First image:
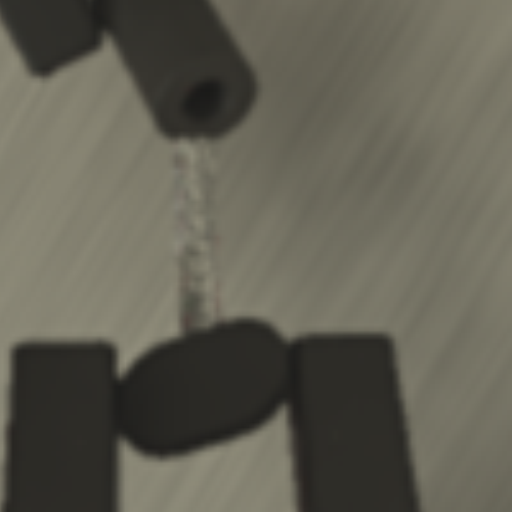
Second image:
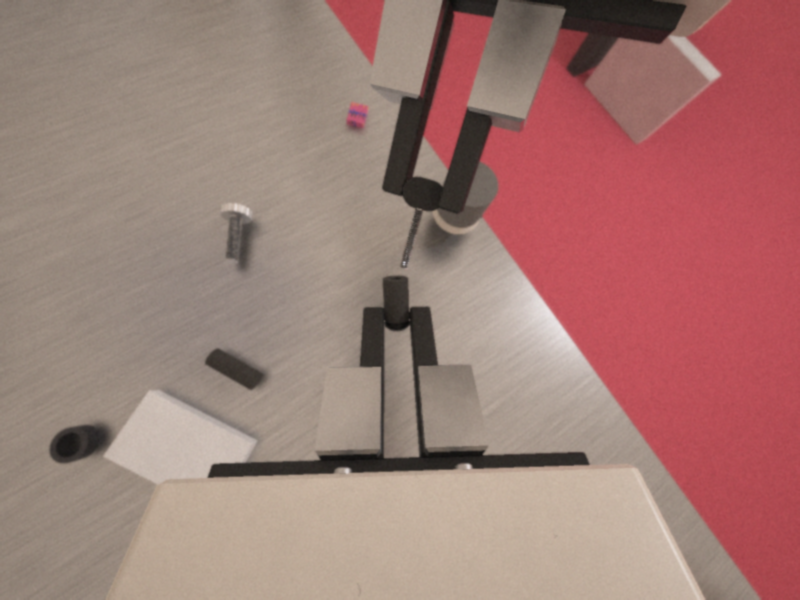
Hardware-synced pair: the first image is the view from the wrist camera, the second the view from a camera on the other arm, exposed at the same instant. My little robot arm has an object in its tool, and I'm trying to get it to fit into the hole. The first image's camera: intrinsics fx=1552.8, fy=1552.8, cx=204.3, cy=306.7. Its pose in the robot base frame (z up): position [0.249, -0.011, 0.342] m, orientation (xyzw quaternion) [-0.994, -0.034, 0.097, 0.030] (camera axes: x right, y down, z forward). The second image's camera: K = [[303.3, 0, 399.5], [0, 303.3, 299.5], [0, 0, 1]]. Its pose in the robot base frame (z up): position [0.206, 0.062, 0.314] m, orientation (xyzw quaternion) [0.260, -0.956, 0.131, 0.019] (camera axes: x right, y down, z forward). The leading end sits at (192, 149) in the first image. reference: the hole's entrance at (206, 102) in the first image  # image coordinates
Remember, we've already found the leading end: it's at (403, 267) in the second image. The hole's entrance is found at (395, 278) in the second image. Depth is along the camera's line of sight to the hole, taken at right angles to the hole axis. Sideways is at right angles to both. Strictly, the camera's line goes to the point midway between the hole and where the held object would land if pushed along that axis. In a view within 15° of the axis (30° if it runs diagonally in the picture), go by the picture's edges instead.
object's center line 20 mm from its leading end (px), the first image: (198, 290)
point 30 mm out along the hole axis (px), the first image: (318, 301)
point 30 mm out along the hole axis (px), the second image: (392, 207)
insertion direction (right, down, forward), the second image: [0.04, 0.95, 0.30]
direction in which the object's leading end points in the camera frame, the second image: [-0.25, 0.89, 0.39]
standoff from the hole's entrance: 4.3 mm
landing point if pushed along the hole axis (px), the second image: (403, 277)
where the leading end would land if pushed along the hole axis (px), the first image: (178, 123)
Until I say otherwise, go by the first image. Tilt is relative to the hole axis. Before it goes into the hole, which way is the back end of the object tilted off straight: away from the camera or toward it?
The back end is tilted 7° toward the camera.
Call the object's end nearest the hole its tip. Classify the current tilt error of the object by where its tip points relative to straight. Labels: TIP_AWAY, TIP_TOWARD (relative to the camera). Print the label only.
TIP_AWAY
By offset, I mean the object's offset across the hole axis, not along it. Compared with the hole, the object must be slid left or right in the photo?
Right
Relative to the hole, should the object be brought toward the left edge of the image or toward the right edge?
It should be brought toward the right edge.
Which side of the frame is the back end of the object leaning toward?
Left
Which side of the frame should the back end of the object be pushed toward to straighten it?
Right
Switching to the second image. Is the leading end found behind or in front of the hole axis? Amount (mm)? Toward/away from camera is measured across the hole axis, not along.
behind, 0.8 mm
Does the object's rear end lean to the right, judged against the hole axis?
yes
